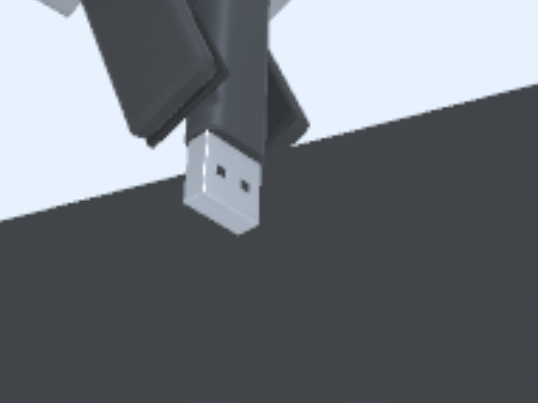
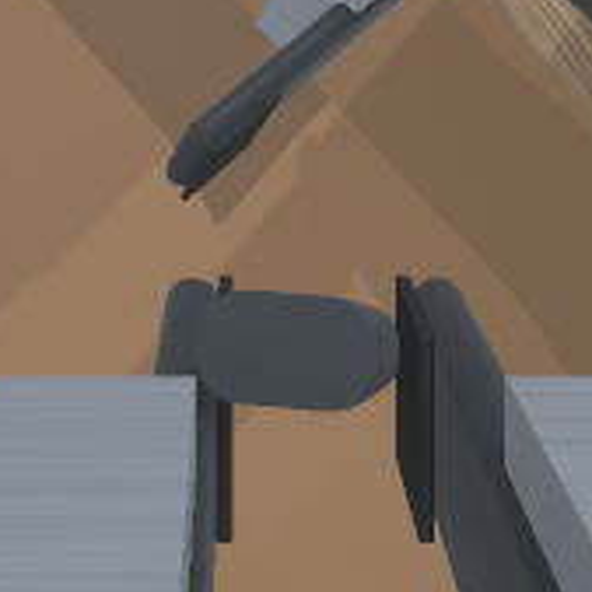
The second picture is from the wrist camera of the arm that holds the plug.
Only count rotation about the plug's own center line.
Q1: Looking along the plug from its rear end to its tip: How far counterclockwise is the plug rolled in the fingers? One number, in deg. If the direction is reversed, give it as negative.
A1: -5

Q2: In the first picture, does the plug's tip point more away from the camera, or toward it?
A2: Toward
